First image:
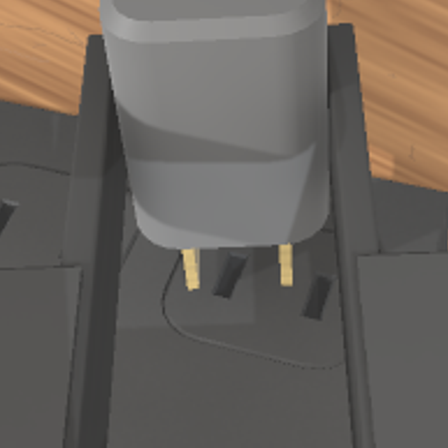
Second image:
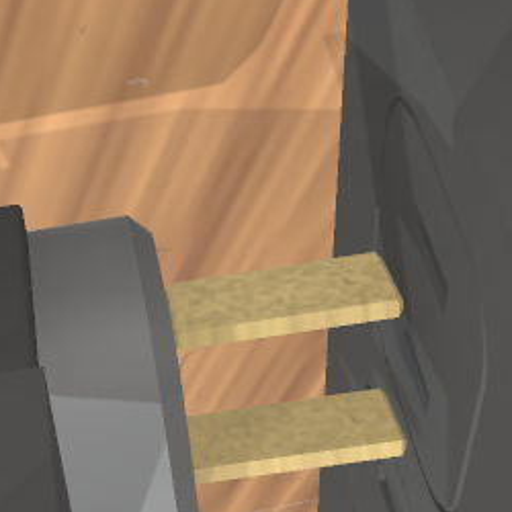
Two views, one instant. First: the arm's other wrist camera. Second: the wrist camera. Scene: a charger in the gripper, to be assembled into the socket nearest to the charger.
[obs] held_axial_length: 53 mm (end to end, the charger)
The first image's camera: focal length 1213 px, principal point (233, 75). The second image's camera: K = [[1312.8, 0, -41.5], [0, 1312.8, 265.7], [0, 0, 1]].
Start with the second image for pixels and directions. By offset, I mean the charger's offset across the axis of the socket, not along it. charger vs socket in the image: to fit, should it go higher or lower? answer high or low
high

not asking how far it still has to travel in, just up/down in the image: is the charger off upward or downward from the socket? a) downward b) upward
a

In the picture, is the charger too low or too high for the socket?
It's too low in the picture.

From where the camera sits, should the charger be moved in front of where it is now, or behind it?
in front
